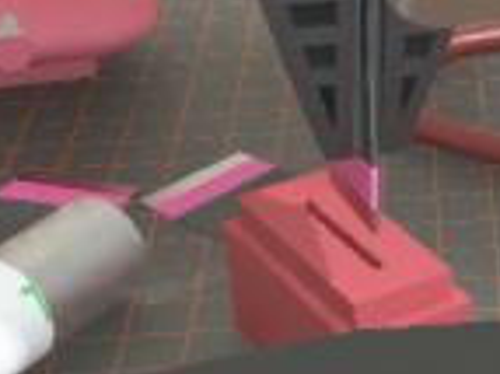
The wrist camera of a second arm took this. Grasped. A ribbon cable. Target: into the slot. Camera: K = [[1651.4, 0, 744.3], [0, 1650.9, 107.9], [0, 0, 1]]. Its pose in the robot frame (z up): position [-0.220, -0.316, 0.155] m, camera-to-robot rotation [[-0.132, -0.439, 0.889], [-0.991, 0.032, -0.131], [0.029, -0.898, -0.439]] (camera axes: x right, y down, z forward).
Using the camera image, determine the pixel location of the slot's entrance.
(340, 232)

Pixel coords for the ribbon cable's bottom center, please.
(352, 206)

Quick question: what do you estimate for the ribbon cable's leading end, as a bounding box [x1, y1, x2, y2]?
[328, 180, 378, 234]

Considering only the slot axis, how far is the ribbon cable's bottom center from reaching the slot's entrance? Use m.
0.0072 m

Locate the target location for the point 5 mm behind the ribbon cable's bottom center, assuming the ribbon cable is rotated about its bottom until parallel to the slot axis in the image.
(350, 177)

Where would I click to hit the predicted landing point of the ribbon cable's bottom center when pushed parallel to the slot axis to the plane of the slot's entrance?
(356, 248)

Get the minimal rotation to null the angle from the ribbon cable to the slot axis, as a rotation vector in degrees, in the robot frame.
[-2, -8, 0]

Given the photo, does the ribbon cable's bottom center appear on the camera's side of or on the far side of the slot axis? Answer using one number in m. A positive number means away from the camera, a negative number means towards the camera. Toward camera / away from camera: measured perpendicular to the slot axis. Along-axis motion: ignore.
-0.0053

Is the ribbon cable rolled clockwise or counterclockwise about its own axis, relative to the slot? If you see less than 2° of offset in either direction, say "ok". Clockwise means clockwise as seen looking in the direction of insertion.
Clockwise

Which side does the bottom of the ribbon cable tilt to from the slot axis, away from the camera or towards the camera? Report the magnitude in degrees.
8° towards

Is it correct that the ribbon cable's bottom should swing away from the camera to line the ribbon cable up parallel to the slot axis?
Yes

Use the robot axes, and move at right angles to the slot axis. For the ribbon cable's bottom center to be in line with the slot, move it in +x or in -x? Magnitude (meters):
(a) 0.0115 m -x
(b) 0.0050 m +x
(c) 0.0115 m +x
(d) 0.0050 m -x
b

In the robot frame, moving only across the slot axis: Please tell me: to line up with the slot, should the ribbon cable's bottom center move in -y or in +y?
+y

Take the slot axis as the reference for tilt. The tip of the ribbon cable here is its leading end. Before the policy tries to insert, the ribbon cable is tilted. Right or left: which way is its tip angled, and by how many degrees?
Left, 3 degrees

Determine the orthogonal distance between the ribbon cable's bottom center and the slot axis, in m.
0.0057

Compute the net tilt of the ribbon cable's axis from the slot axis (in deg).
9
